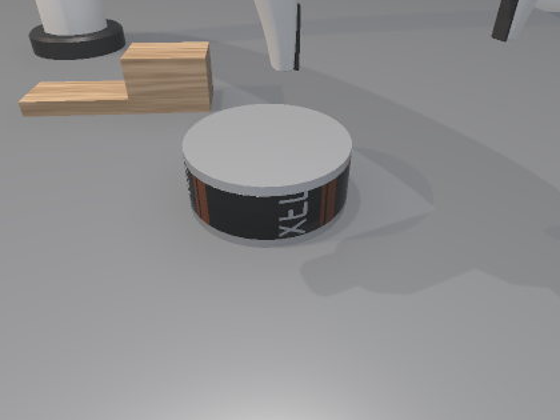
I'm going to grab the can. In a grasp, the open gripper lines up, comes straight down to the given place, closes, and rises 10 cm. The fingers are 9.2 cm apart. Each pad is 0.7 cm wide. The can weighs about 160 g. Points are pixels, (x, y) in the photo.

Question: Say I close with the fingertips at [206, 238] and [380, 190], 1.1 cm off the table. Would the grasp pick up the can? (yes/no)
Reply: no
